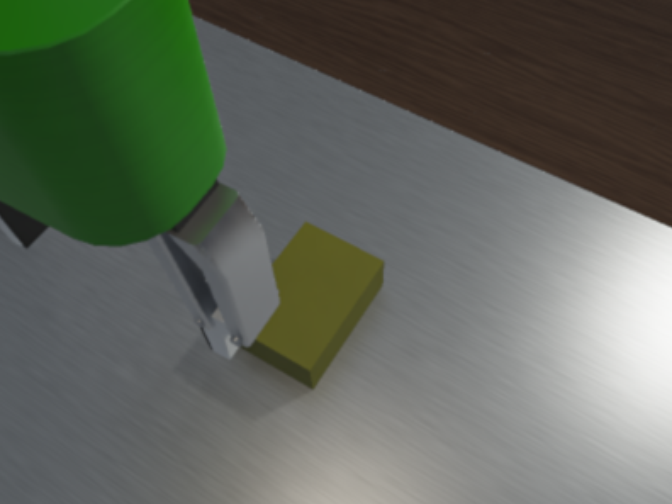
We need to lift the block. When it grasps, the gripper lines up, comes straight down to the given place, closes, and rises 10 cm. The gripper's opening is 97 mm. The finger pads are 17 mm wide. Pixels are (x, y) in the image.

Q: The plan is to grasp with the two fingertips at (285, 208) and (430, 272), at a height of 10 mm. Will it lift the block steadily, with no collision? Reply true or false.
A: false
